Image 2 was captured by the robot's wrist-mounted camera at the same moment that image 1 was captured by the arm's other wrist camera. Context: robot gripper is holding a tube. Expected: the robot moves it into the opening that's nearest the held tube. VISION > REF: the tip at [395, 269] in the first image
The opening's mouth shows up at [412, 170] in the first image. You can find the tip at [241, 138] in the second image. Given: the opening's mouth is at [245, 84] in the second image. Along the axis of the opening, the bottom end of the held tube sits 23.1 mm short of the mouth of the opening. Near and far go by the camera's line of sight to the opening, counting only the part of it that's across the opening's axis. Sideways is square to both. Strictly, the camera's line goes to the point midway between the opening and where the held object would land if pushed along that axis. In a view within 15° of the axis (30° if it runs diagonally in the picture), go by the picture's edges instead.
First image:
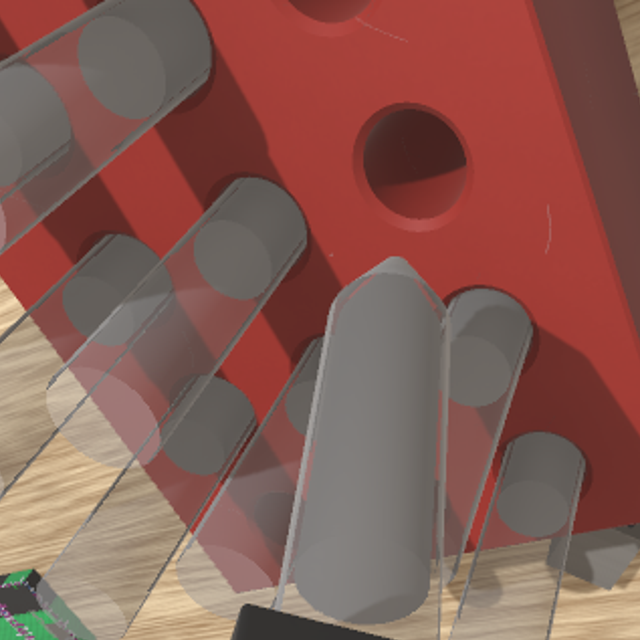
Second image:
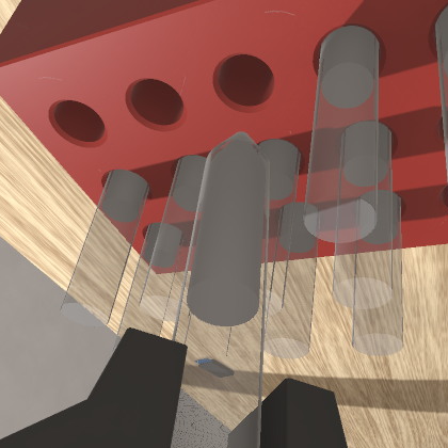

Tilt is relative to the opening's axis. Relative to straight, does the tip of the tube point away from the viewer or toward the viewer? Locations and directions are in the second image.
away
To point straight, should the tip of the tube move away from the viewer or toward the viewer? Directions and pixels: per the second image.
toward
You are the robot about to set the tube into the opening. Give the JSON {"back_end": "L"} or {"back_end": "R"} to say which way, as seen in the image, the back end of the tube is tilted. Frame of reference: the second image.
{"back_end": "R"}
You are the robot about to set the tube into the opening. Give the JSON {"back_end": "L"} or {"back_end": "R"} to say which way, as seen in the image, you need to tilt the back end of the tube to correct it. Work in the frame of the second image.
{"back_end": "L"}
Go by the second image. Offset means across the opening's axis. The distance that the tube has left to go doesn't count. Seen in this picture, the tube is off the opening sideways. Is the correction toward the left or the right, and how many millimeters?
Toward the left, 2 mm
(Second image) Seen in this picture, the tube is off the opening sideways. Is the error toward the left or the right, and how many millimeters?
Toward the right, 2 mm
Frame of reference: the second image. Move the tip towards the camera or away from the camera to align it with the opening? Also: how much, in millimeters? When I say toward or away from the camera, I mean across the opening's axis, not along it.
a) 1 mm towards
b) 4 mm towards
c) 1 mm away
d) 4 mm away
d
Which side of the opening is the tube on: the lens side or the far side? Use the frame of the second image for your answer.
the lens side
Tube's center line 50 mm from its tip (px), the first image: [360, 599]
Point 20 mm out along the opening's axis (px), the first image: [370, 237]
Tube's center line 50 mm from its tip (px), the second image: [221, 312]
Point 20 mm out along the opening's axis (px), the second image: [233, 141]
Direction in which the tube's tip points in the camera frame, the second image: [0.04, -0.77, 0.64]
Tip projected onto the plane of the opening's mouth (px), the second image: [254, 71]
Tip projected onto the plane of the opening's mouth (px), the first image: [441, 187]
